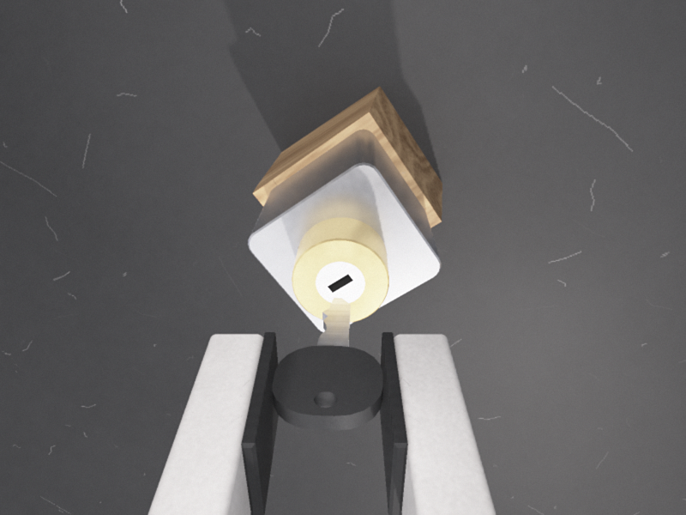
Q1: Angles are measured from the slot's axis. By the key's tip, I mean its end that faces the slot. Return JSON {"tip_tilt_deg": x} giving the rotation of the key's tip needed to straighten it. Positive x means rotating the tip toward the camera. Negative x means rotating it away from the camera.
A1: {"tip_tilt_deg": 2}

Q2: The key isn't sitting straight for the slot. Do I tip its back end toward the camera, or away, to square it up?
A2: Away

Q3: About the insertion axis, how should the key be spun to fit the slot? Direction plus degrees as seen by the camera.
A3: CCW 35°

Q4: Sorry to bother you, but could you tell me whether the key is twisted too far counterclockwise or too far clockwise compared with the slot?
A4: Clockwise

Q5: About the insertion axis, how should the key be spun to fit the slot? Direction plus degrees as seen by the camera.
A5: CCW 35°
